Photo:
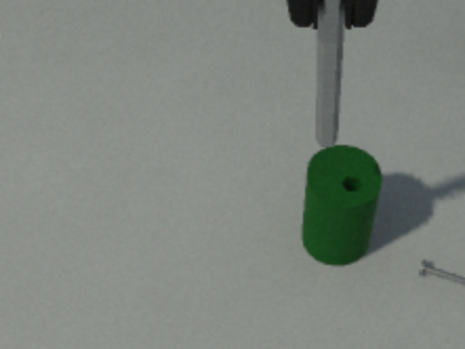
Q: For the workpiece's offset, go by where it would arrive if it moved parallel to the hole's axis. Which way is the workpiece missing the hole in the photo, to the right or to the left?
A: It's missing it to the left.
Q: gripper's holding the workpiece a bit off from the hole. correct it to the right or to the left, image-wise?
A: to the right
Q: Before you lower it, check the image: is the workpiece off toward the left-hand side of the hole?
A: Yes
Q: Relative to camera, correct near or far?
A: Far
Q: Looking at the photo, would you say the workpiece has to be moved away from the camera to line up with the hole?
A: Yes
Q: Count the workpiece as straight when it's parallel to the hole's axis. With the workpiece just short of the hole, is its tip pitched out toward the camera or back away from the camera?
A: Back away from the camera
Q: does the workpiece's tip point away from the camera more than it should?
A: yes
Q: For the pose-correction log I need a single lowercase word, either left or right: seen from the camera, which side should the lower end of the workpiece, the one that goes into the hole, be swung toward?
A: left
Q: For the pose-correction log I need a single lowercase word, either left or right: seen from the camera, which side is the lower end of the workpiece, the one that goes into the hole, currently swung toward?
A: right
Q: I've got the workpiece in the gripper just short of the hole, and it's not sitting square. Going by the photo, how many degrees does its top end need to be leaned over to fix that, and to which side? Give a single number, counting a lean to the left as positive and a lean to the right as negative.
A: -2.0°
